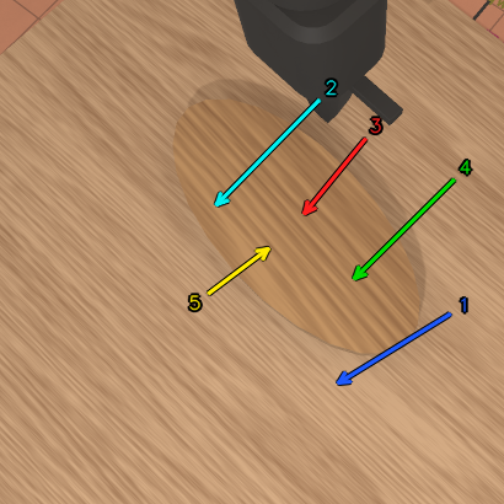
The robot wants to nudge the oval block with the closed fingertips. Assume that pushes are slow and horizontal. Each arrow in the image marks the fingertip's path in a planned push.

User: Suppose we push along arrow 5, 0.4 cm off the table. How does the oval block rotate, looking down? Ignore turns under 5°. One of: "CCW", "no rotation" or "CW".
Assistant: no rotation
